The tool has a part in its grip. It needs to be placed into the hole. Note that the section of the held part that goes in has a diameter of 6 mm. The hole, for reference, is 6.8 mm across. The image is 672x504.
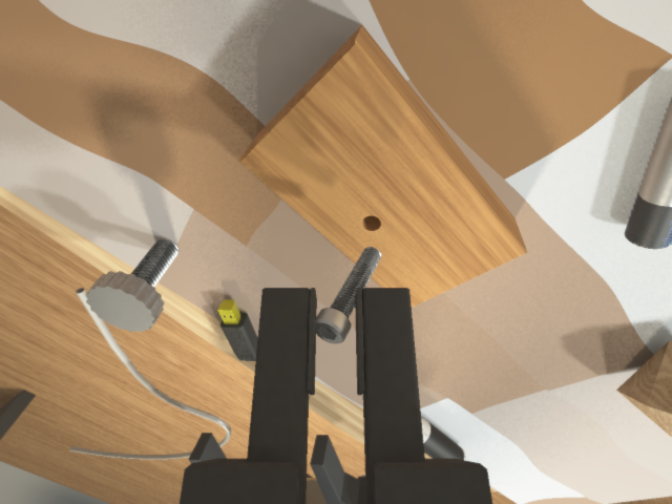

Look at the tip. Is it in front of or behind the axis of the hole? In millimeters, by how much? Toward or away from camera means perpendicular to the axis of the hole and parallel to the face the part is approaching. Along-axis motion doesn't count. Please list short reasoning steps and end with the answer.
Tip at (372, 253), hole at (371, 223)
Gap along the axis ≈ 20.0 mm
Pushed straight in, it lands at (376, 216)
Its miss has a component of 7.2 px toward the viewer
Scale that way ≈ 2.3 px/mm
Offset = 7.2 / 2.3 = 3.1 mm
Answer: 3.1 mm in front

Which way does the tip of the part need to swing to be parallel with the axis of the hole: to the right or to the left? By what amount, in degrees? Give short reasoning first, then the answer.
Tip at (372, 253)
30 mm back along its center line: (331, 325)
If it were straight, that would be at (364, 330)
The difference has a component of 33.3 px to the left
At about 3.9 px/mm, that's 33.3 / 3.9 = 8.5 mm
Its tail end leans asin(8.5 / 30) = 16° that way, so its tip points to the right
Answer: 16° left

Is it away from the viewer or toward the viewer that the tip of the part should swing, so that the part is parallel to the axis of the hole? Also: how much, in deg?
3° away
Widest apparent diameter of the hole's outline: 19 px
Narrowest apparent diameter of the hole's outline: 15 px
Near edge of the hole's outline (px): (372, 215)
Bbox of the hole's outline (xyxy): [362, 215, 381, 231]
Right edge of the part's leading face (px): (381, 256)
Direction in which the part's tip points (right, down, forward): [0.42, -0.63, 0.66]
